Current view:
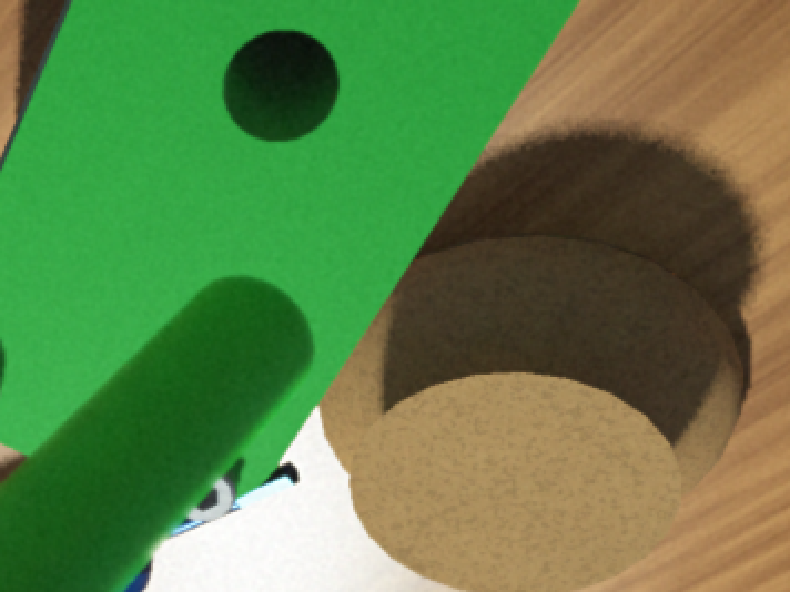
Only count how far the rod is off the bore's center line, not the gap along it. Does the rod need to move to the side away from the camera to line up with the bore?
No
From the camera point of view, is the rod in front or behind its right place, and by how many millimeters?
Behind, 1.7 mm
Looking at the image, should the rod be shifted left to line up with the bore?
Yes
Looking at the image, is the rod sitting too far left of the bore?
No
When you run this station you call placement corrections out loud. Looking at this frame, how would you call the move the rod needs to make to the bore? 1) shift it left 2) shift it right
1
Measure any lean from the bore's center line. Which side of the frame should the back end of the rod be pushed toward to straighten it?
Right
